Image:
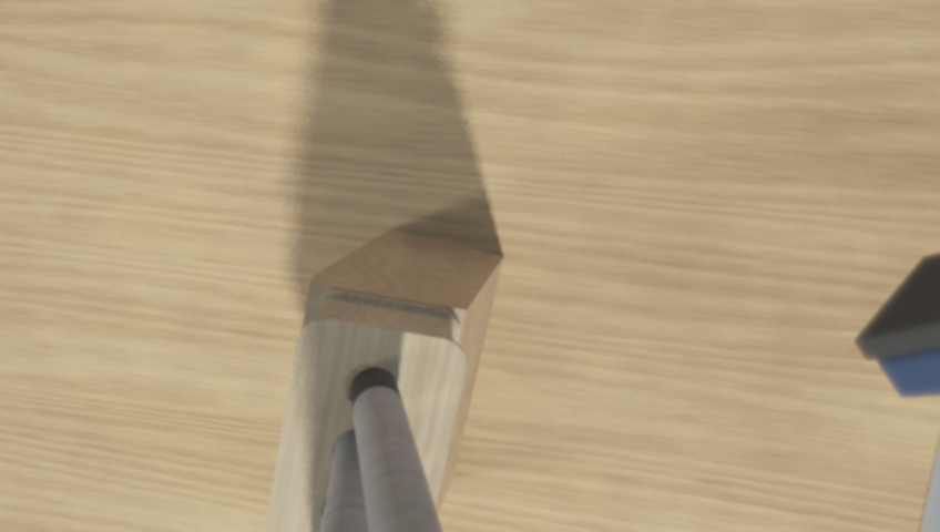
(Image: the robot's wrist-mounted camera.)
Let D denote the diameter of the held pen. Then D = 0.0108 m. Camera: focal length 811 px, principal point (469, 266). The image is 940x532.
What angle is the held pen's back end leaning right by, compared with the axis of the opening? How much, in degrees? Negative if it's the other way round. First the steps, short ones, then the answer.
Leading end at (373, 388)
50 mm back along its center line: (397, 493)
If it were straight, that would be at (364, 511)
The difference has a component of 31.0 px right
At about 6.0 px/mm, that's 31.0 / 6.0 = 5.2 mm
Its back end leans asin(5.2 / 50) = 6° that way, so its leading end points left
Answer: +6

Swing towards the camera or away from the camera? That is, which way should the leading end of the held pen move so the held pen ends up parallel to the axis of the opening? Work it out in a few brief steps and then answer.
Leading end at (373, 388)
50 mm back along its center line: (397, 493)
If it were straight, that would be at (364, 511)
The difference has a component of 17.6 px towards the camera
At about 5.31 px/mm, that's 17.6 / 5.31 = 3.3 mm
Its back end leans asin(3.3 / 50) = 4° that way, so its leading end points away from the camera
Answer: towards

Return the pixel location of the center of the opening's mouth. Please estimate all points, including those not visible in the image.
(370, 387)

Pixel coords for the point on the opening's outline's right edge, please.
(395, 388)

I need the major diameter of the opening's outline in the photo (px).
52

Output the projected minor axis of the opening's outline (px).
47

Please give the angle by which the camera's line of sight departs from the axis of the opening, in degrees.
24

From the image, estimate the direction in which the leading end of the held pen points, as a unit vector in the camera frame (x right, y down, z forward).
[-0.19, -0.21, 0.96]

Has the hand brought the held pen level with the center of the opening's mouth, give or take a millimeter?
yes

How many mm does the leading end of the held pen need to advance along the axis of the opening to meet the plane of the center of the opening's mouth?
0.7 mm

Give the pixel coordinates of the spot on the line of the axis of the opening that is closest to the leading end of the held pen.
(370, 388)

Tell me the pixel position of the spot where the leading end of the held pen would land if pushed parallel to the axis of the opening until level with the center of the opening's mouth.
(373, 386)
